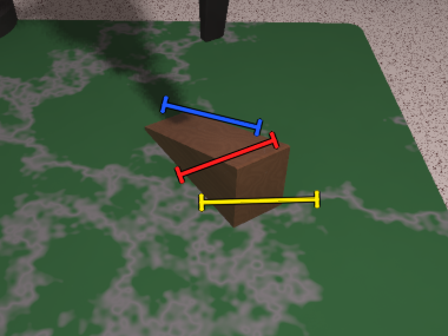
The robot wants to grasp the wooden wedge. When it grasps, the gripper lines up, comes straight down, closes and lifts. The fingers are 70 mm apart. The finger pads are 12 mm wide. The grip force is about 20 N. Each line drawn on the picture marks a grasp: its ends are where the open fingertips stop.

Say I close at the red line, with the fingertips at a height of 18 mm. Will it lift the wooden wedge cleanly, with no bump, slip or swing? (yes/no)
yes
